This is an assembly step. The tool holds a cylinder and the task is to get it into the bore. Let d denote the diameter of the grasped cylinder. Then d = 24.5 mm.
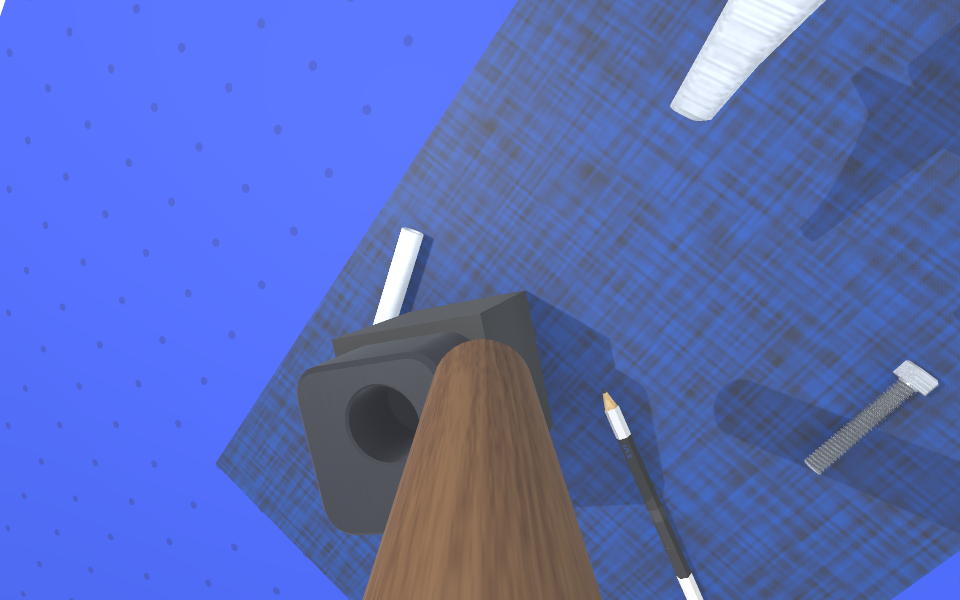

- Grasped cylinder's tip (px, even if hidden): (482, 386)
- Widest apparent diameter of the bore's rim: 80 px
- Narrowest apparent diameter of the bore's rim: 68 px
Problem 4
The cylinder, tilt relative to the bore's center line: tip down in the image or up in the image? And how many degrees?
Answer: 0°
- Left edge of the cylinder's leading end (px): (438, 386)
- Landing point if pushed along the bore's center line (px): (506, 363)
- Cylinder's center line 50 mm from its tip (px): (482, 487)
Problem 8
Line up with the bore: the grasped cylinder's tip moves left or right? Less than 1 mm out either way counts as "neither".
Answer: Left
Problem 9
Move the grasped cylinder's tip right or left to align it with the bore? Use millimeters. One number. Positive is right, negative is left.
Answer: -40.3
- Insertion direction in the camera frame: [0.30, -0.14, 0.94]
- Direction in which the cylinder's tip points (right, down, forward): [0.00, -0.15, 0.99]
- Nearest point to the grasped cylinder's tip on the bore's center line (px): (342, 454)
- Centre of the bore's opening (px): (382, 425)
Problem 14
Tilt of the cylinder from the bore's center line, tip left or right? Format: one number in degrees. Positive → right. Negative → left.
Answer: -18
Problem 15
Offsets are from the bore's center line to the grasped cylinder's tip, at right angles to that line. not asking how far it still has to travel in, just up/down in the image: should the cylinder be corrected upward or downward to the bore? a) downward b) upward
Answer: a
